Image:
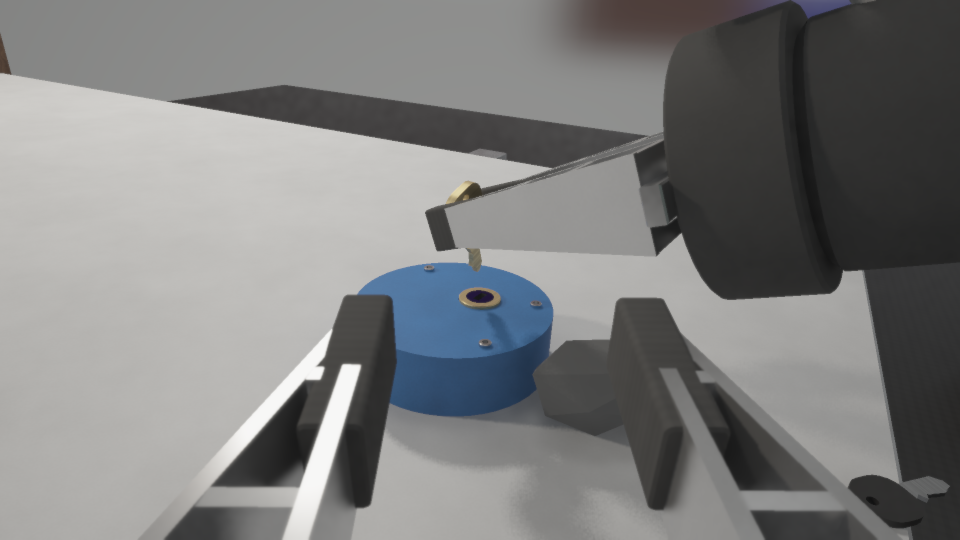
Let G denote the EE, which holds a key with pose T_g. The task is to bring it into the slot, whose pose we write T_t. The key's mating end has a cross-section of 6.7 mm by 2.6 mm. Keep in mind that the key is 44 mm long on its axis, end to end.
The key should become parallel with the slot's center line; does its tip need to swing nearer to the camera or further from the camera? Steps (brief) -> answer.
If it were straight, the key would be seen about 65° from end-on
It's seen about 47° from end-on
Its top leans 65 - 47 = 18° nearer to the camera, so its tip points further from the camera
Answer: nearer

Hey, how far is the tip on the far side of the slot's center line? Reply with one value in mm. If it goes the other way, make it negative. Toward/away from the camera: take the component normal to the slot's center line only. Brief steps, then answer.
Tip at (476, 269), slot at (480, 296)
Gap along the axis ≈ 12.6 mm
Pushed straight in, it lands at (475, 294)
Its miss has a component of 1.5 px further from the camera
Scale that way ≈ 1.01 px/mm
Offset = 1.5 / 1.01 = 1.5 mm
Answer: +1.5

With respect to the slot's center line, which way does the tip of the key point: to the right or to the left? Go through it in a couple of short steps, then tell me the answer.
Tip at (476, 269)
30 mm back along its center line: (466, 217)
If it were straight, that would be at (479, 205)
The difference has a component of 12.6 px to the left
At about 2.39 px/mm, that's 12.6 / 2.39 = 5.3 mm
Its top leans asin(5.3 / 30) = 10° that way, so its tip points to the right
Answer: right

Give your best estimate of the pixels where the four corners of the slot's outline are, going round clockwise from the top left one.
(472, 298), (481, 292), (487, 294), (478, 300)

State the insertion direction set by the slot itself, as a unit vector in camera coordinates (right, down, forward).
[-0.05, 0.91, 0.42]

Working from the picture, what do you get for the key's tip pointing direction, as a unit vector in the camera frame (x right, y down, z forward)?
[0.14, 0.72, 0.68]

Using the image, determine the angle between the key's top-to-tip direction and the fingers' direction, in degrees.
68°
